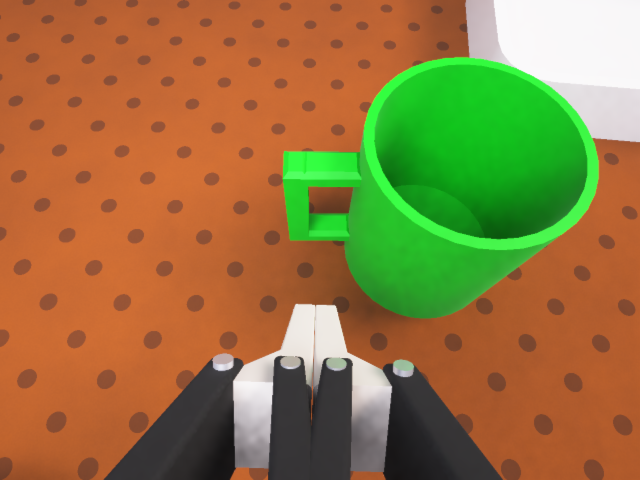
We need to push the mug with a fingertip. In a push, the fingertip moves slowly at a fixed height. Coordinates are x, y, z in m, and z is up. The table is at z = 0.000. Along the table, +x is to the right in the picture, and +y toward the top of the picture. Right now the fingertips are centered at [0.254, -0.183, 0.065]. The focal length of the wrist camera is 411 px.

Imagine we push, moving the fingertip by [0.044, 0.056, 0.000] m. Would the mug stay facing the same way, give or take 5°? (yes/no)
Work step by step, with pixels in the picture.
The push goes from [314, 337] to [431, 188].
In the picture, it goes mostly up.
The center of mass is at [423, 212]. Projected to the push's height, it's at [441, 179].
The push's line passes through the center of mass.
Pushing up, through the center of mass, slides it with almost no turn.
Answer: yes

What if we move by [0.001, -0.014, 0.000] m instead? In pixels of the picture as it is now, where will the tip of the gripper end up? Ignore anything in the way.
[316, 382]

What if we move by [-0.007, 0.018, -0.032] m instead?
[297, 309]
